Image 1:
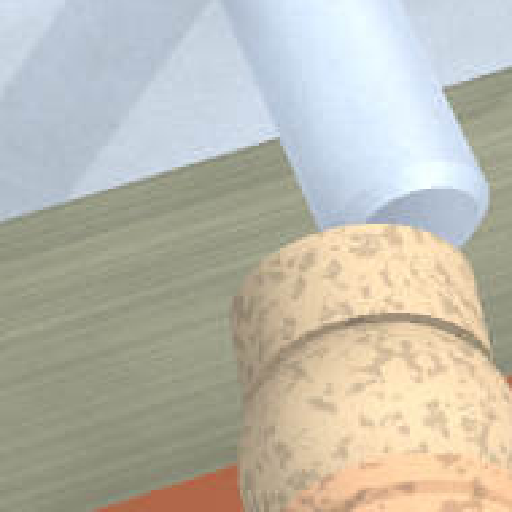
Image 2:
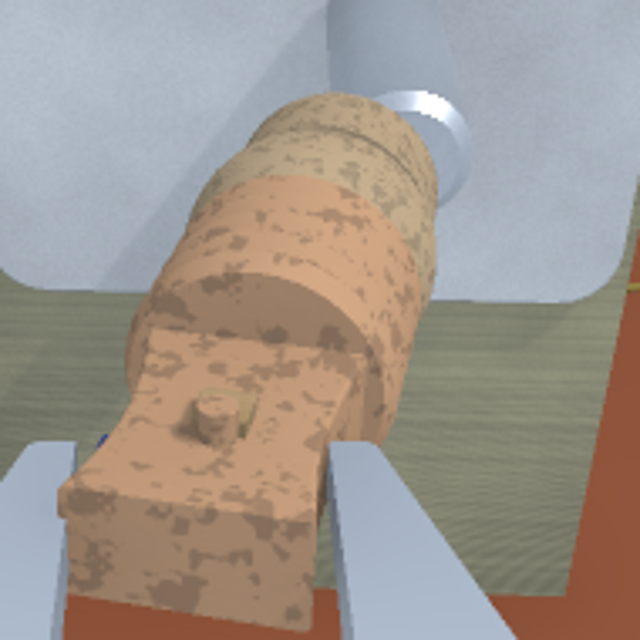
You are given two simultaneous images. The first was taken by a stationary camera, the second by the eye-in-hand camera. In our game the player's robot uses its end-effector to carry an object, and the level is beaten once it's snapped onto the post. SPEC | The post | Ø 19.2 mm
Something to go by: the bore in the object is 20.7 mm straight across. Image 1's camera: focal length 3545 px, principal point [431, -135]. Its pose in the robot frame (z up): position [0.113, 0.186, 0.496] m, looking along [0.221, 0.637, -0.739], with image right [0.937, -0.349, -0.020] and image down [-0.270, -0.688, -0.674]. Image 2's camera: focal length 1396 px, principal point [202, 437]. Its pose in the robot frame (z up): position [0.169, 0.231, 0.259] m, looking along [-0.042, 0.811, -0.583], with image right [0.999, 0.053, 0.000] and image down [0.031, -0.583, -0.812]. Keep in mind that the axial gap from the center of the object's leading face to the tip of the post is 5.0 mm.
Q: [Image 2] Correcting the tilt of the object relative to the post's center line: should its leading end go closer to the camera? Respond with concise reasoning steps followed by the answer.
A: Leading end at [337, 190]
50 mm back along its center line: [262, 370]
If it were straight, that would be at [349, 397]
The difference has a component of 31.3 px closer to the camera
At about 7.89 px/mm, that's 31.3 / 7.89 = 4.0 mm
Its tail end leans asin(4.0 / 50) = 5° that way, so its leading end points farther from the camera
=> Yes
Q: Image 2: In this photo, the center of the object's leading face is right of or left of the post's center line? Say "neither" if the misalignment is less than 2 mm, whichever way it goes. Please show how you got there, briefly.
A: Leading end at [337, 190], post at [404, 162]
Gap along the axis ≈ 5.0 mm
Pushed straight on, it lands at [336, 175]
Its miss has a component of 69.1 px left
Scale that way ≈ 7.34 px/mm
Offset = 69.1 / 7.34 = 9.4 mm
=> Left
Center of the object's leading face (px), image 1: [353, 302]
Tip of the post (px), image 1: [415, 232]
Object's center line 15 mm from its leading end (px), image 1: [374, 411]
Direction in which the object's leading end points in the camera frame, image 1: [-0.17, -0.69, 0.70]
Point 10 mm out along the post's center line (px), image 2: [409, 195]
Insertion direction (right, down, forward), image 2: [0.05, -0.58, 0.81]
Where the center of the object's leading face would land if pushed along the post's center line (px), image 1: [338, 268]
